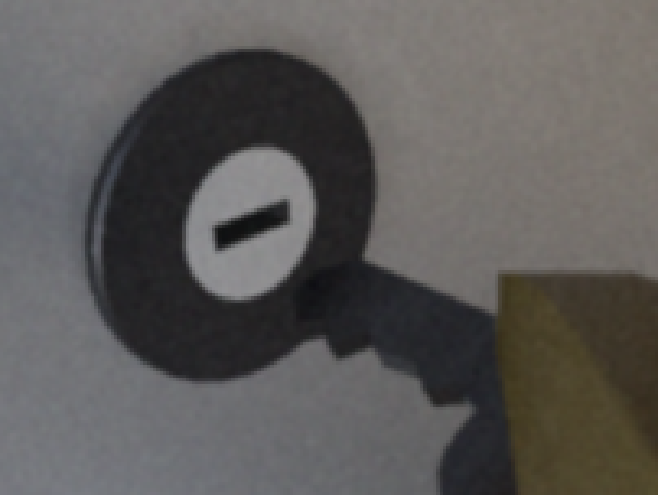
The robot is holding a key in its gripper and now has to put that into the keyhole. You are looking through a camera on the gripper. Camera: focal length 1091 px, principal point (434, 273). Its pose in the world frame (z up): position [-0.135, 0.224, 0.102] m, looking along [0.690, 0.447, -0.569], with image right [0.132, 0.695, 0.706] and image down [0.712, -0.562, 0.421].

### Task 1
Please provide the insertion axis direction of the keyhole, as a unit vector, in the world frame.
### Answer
[0.13, -0.04, -0.99]

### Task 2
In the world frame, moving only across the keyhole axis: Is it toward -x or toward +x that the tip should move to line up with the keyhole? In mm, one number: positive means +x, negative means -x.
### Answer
-0.5

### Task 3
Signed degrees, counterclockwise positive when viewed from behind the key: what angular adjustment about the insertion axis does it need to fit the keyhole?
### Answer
-25

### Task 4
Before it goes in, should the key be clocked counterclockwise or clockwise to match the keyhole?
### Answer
clockwise

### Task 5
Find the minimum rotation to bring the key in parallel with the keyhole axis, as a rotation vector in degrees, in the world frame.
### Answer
[-1, 2, 0]

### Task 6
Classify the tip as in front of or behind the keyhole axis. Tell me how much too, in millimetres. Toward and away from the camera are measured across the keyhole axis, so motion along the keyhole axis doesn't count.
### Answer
1.4 mm in front

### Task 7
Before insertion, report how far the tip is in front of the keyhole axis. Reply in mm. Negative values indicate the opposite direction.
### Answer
1.4

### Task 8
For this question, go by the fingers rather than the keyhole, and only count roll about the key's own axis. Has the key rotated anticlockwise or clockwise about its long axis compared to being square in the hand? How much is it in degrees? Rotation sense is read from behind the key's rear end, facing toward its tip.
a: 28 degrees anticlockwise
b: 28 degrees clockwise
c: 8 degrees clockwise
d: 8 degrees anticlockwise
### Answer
a

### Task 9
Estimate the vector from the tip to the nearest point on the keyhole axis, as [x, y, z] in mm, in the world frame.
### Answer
[-0.5, 3.2, -0.2]
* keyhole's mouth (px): (252, 224)
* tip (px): (309, 289)
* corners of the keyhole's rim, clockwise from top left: (211, 226), (288, 197), (290, 222), (215, 252)
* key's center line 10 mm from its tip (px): (391, 328)
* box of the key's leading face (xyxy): [293, 270, 324, 307]
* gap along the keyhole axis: 11.2 mm
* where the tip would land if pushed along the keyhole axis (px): (227, 249)
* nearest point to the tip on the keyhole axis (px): (335, 262)
